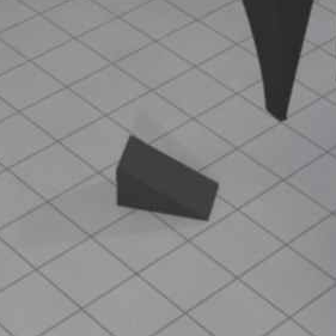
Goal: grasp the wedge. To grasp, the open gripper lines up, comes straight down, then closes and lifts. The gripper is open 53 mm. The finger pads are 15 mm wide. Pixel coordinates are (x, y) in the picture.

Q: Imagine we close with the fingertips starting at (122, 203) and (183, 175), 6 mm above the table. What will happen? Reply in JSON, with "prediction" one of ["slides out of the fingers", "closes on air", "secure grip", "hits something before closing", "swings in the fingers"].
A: {"prediction": "hits something before closing"}
